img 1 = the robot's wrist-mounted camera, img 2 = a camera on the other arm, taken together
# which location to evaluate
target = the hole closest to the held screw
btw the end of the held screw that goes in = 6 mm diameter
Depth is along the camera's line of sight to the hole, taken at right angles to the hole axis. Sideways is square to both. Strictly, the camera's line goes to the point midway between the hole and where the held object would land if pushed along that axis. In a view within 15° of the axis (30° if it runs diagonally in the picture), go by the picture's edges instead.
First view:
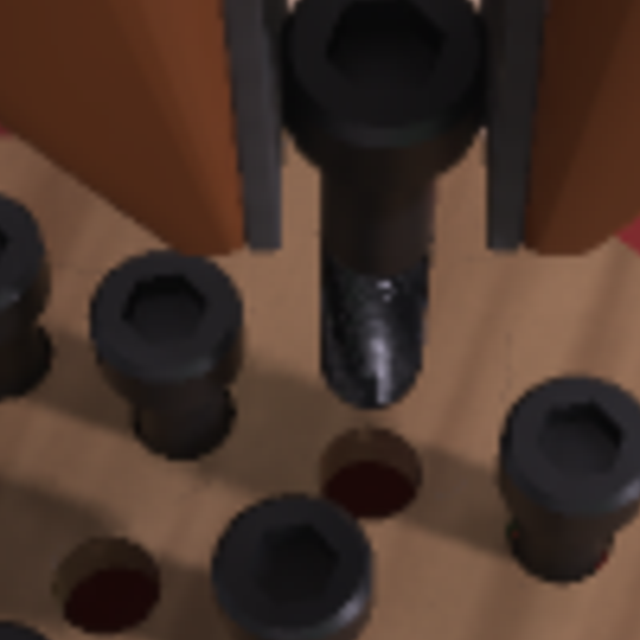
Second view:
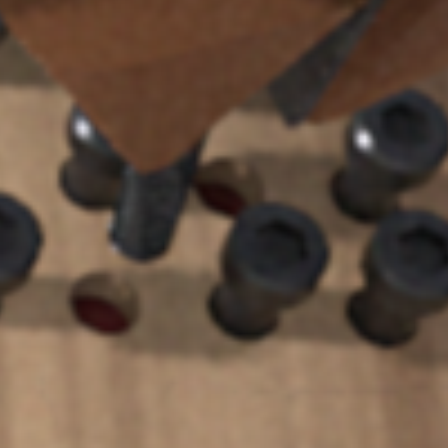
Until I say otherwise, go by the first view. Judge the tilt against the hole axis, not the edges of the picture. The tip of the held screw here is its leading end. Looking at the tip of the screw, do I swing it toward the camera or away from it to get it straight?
Toward
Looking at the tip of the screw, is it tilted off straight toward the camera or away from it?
Away
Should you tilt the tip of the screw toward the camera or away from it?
toward
